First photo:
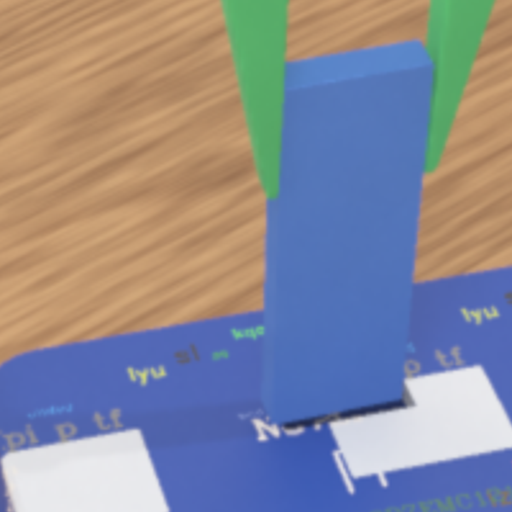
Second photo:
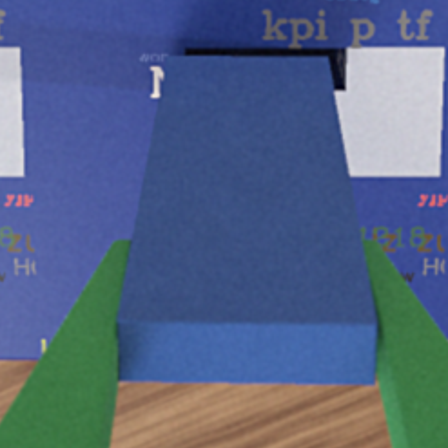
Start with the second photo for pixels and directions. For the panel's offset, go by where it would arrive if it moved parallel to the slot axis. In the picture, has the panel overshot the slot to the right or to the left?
It has overshot to the left.
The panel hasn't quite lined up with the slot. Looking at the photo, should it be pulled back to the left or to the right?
It should be pulled back to the right.
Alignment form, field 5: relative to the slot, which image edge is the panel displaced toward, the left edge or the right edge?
Left edge
